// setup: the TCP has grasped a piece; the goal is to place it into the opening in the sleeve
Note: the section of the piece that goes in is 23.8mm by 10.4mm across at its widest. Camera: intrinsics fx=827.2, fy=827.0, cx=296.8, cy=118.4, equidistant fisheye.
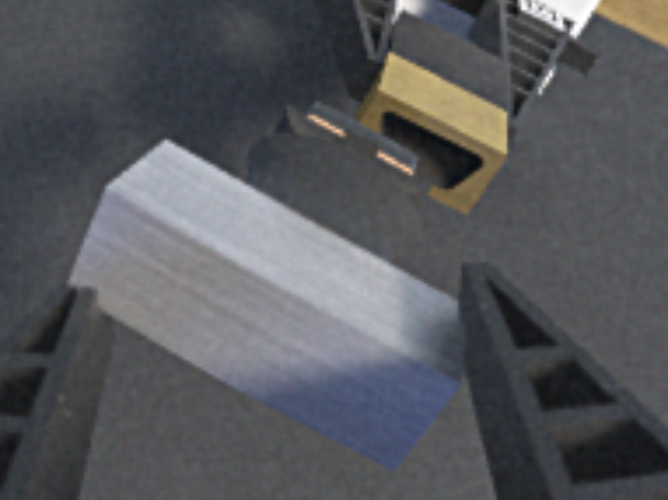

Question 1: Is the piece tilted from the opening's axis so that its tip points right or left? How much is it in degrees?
3° right
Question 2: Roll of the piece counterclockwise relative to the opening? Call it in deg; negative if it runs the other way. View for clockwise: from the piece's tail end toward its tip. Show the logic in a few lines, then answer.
Across its tip, its midline runs from (318, 123) to (399, 168)
Matched to the opening, that would run from (318, 123) to (399, 168)
So it's rolled about 0°
=> 0
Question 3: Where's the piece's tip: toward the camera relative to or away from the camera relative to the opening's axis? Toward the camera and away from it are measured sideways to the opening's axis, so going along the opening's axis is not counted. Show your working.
Tip at (358, 145), opening at (424, 154)
Gap along the axis ≈ 9.1 mm
Pushed straight in, it lands at (365, 125)
Its miss has a component of 15.5 px toward the camera
Scale that way ≈ 3.99 px/mm
Offset = 15.5 / 3.99 = 3.9 mm
=> Toward
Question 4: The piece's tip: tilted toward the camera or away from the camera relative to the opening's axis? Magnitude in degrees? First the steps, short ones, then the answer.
If it were straight, the piece would be seen about 31° from end-on
It's seen about 20° from end-on
Its tail end leans 31 - 20 = 11° toward the camera, so its tip points away from the camera
=> 11° away
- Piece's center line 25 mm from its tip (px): (336, 186)
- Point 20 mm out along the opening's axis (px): (416, 205)
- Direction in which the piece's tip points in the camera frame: [0.23, -0.27, 0.94]
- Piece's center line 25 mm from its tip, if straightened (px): (338, 212)
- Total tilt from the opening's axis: 12°
